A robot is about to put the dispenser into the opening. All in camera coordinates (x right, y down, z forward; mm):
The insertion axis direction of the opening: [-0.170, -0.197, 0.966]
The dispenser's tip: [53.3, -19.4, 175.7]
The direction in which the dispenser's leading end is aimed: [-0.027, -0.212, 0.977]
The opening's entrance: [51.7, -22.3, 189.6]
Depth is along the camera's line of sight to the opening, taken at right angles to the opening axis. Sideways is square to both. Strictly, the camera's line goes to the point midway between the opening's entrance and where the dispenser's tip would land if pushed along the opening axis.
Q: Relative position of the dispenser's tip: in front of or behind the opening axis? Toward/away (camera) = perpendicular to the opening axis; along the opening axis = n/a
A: in front

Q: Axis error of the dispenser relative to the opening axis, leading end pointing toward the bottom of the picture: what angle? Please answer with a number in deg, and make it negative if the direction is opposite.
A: -2

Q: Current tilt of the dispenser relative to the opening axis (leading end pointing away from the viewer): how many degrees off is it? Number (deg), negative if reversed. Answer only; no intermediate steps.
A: 8
